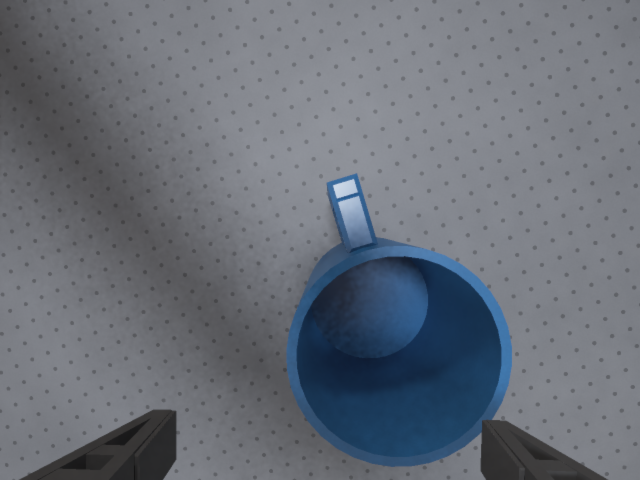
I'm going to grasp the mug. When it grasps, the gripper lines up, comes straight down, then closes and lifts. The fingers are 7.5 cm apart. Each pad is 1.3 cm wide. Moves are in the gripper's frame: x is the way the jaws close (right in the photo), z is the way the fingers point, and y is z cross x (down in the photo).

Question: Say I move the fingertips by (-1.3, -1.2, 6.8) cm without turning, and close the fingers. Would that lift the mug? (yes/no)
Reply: yes
